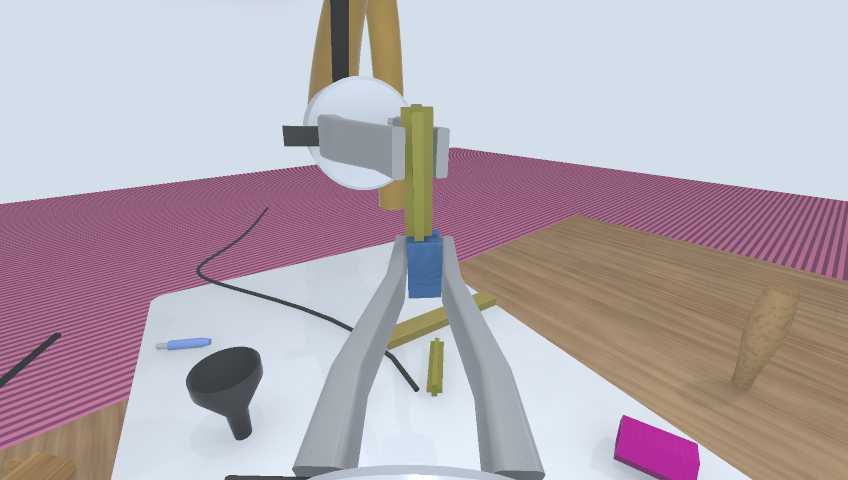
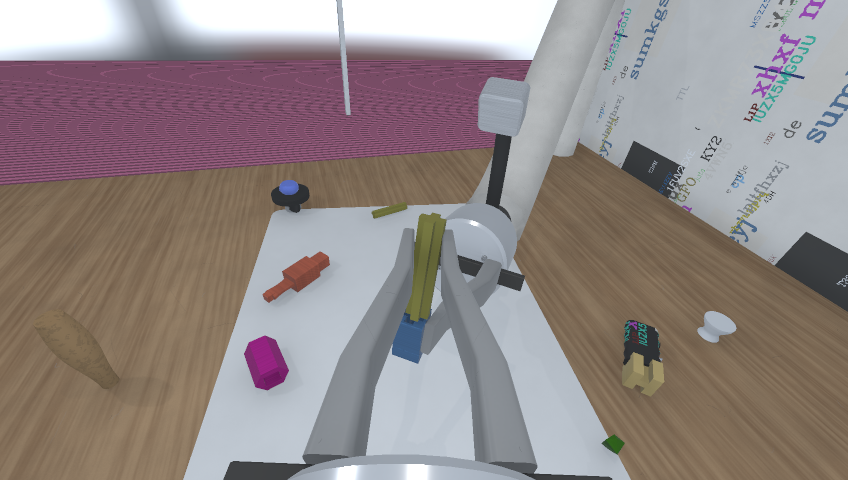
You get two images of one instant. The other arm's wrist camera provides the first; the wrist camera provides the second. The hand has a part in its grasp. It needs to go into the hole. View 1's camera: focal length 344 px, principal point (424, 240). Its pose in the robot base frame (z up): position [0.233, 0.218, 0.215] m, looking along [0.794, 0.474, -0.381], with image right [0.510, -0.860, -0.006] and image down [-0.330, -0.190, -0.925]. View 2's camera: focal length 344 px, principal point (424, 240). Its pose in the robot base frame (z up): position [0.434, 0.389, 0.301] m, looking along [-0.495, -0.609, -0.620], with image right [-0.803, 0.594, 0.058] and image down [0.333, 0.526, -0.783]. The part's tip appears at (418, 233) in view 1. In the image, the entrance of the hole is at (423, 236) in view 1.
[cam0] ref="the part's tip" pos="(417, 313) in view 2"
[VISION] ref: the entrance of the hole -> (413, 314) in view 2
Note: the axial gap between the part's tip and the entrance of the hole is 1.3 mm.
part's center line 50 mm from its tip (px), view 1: (416, 123)
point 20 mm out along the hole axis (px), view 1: (423, 194)
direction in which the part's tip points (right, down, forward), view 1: [0.00, 0.83, 0.56]
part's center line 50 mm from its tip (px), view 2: (431, 229)
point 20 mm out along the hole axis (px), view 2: (415, 286)
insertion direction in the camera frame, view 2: [-0.08, 0.81, 0.58]
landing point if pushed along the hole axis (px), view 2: (417, 315)
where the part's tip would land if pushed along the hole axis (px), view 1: (418, 236)
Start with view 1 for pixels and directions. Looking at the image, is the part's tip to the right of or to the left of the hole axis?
left
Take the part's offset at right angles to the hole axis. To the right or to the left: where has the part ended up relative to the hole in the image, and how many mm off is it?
To the left, 2 mm
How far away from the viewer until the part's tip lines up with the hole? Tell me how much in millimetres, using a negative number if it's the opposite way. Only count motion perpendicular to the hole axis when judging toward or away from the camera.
0
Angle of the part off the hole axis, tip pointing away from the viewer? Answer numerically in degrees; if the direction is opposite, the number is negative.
9.0
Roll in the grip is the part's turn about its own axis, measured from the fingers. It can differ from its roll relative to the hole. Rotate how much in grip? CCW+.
+16.4°
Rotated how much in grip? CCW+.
-16.4°
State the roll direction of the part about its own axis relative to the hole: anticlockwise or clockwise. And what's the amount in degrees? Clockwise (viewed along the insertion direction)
anticlockwise, 0.5 degrees
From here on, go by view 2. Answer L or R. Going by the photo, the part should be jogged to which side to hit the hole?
L
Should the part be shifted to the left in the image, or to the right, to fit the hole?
It should be shifted to the left.
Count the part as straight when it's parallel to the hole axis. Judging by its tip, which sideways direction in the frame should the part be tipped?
Right
